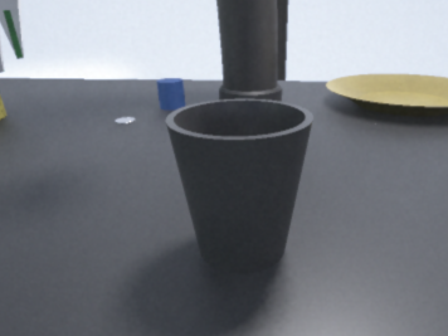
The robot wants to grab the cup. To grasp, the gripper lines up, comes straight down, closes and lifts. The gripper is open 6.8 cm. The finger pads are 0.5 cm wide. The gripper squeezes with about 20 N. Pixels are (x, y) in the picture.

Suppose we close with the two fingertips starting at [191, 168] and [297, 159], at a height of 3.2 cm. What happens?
A finger catches its edge, and pushes it aside.
